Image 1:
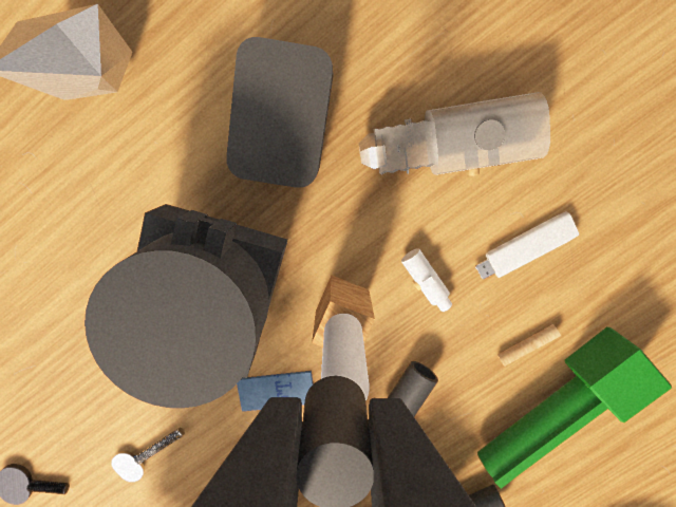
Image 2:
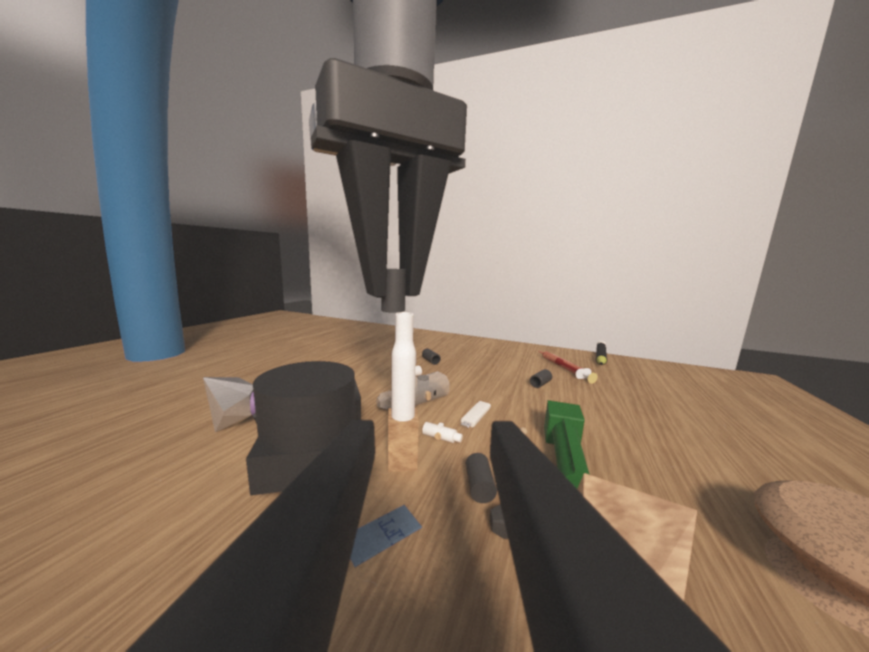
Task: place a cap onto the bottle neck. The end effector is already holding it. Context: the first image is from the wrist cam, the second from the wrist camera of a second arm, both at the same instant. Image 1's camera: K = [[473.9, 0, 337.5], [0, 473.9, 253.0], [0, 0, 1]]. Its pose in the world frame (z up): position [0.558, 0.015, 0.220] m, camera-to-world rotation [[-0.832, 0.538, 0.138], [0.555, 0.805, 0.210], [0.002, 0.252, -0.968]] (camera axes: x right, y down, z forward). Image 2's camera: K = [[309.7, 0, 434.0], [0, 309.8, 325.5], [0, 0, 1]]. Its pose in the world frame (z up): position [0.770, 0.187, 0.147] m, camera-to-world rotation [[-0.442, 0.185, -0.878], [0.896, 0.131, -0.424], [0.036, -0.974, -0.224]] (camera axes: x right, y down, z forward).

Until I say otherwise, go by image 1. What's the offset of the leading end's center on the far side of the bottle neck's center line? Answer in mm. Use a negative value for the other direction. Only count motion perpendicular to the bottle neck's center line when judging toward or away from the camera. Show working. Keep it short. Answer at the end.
Image 1: leading end at [335, 402], bottle neck at [346, 440]
Image 2: leading end at [393, 310], bottle neck at [404, 313]
Let g be the gap along the axis, d the offset away from image 1's camera, and s the offset to the right in image 1
s ≈ -2.9 mm
In image 1 it looks -9.4 mm out along the axis: 0.59 g + 0.81 d + 0.01 s = -9.4
In image 2 it looks 1.9 mm out along the axis: 0.98 g - 0.17 d + 0.08 s = 1.9
Solving: g = 0.1 mm, d = -11.7 mm
Answer: -11.7
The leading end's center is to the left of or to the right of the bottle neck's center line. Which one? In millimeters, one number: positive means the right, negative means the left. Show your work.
Leading end at [335, 402], bottle neck at [346, 440]
Gap along the axis ≈ 0.2 mm
Pushed straight on, it lands at [335, 402]
Its miss has a component of 10.7 px to the left
Scale that way ≈ 3.74 px/mm
Offset = 10.7 / 3.74 = 2.9 mm
Answer: -2.9
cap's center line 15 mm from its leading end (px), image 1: [335, 438]
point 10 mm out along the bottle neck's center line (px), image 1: [347, 466]
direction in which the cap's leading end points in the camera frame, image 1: [0.00, -0.25, 0.97]
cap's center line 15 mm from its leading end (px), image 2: [393, 288]
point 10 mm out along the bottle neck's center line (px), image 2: [404, 298]
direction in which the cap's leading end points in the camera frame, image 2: [-0.04, 0.97, 0.22]
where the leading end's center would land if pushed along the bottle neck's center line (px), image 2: [393, 311]
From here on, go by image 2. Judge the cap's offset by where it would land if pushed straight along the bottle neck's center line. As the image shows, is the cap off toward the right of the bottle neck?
No
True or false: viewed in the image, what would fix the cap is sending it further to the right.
True
